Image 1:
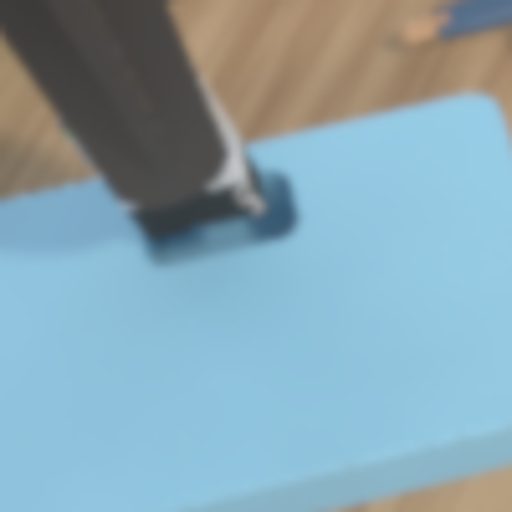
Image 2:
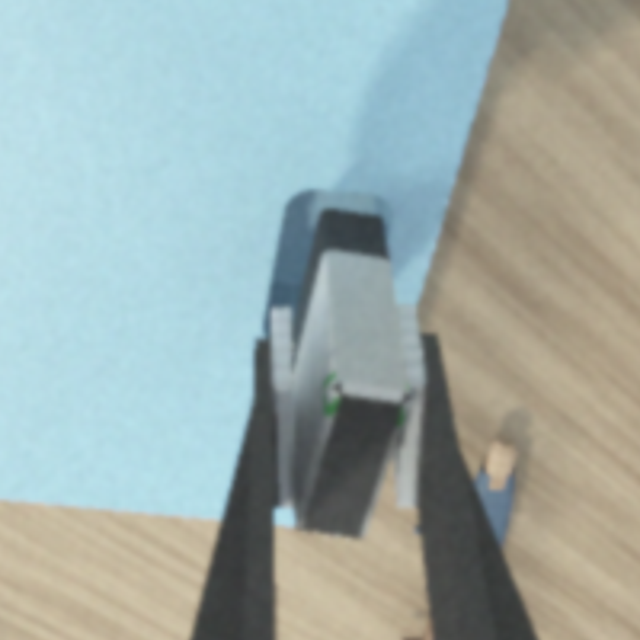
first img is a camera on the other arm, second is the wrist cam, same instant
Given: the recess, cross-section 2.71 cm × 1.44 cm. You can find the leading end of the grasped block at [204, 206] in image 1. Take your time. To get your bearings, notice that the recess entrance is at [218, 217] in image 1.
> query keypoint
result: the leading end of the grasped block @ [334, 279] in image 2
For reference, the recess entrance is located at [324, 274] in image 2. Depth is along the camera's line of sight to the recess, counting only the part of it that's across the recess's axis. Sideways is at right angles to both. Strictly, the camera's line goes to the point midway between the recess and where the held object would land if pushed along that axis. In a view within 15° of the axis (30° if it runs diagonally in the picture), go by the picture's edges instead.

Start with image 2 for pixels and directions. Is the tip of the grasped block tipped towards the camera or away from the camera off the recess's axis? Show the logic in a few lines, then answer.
If it were straight, the grasped block would be seen about 38° from end-on
It's seen about 30° from end-on
Its tail end leans 38 - 30 = 8° towards the camera, so its tip points away from the camera
Final answer: Away
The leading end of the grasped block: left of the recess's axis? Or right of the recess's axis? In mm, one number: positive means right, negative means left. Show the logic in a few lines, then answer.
Tip at [334, 279], recess at [324, 274]
Gap along the axis ≈ 3.0 mm
Pushed straight in, it lands at [333, 265]
Its miss has a component of 9.7 px right
Scale that way ≈ 7.43 px/mm
Offset = 9.7 / 7.43 = 1.3 mm
Final answer: +1.3
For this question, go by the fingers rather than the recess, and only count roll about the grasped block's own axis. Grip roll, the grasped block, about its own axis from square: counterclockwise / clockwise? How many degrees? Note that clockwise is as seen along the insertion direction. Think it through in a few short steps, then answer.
Across its tip, its midline runs from [310, 275] to [359, 283]
Square in the fingers, that would run from [309, 279] to [360, 278]
So it's rolled about 12° clockwise
Final answer: Clockwise, 12 deg
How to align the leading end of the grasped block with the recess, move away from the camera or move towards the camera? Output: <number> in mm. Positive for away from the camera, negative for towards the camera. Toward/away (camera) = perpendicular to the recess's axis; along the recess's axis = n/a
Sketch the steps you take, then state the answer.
Image 2: tip at [334, 279], recess at [324, 274]
Image 1: tip at [204, 206], recess at [218, 217]
Let g be the gap along the axis, d the offset away from image 2's camera, and s the offset to the right in image 2
s ≈ 1.3 mm
In image 2 it looks 0.7 mm out along the axis: 0.62 g + 0.79 d = 0.7
In image 1 it looks -1.6 mm across the axis (right is positive): 0.99 d - 0.12 s = -1.6
Solving: g = 3.0 mm, d = -1.5 mm
Final answer: +1.5
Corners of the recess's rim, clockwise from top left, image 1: [134, 200], [287, 165], [302, 234], [146, 271]
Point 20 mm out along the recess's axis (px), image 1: [197, 156]
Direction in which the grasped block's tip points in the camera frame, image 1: [0.15, 0.47, 0.87]
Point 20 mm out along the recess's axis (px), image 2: [330, 374]
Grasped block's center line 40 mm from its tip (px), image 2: [349, 464]
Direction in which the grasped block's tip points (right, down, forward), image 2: [0.07, -0.63, 0.77]
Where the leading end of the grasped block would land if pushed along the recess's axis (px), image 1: [207, 215]
